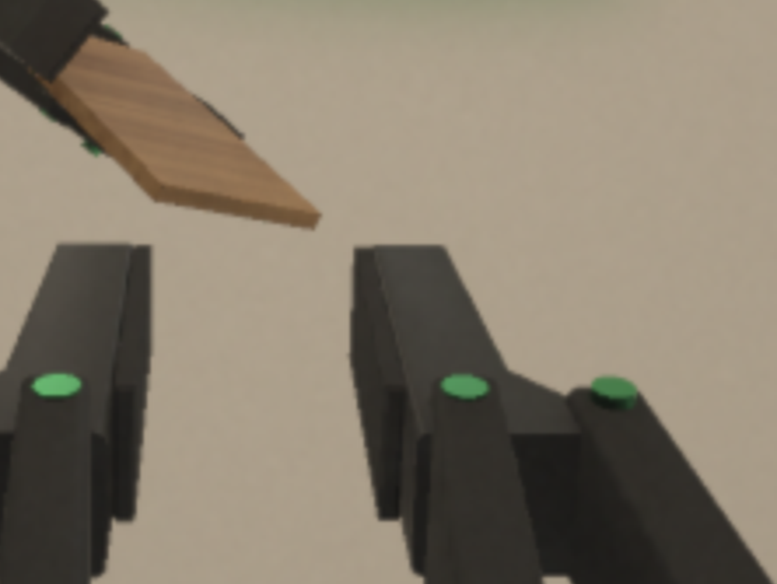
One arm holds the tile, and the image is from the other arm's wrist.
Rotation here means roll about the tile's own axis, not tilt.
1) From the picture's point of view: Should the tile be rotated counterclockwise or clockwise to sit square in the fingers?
clockwise

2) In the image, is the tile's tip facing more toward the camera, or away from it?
toward
